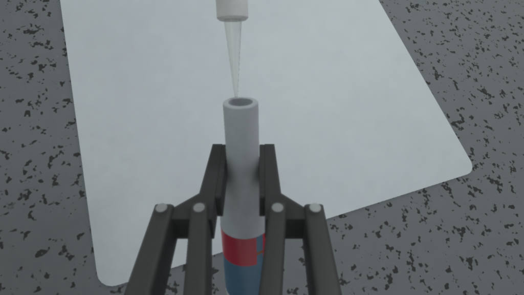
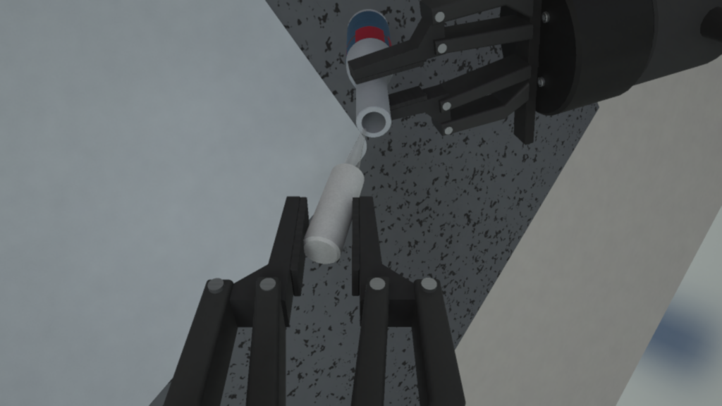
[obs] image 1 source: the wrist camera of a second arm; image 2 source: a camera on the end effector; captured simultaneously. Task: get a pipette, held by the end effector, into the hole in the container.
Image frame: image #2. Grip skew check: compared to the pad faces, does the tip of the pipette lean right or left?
right
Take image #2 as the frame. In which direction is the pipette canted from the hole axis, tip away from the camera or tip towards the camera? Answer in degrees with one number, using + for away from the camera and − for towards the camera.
-3
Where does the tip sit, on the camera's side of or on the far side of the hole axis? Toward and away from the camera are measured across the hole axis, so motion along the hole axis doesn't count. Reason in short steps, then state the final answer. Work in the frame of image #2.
Image #2: tip at [364, 129], hole at [373, 122]
Image #1: tip at [236, 97], hole at [240, 102]
Let g be the gap along the axis, d the offset away from image #2's camera, and s the offset to the right in image #2
s ≈ -4.3 mm
In image #2 it looks 2.9 mm out along the axis: 0.5 g + 0.87 d + 0.02 s = 2.9
In image #1 it looks 2.4 mm out along the axis: 0.95 g + 0.07 d - 0.31 s = 2.4
Solving: g = 0.9 mm, d = 2.9 mm
Answer: far side
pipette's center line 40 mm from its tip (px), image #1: [232, 5]
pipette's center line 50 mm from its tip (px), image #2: [338, 202]
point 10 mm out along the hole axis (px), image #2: [374, 134]
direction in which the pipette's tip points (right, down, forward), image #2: [0.21, -0.67, 0.71]
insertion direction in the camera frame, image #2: [-0.01, -0.64, 0.76]
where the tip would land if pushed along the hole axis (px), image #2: [364, 128]
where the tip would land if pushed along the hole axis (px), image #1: [236, 98]
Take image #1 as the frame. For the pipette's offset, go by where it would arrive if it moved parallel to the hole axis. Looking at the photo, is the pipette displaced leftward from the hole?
Yes
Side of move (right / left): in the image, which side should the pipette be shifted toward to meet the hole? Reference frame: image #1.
Right
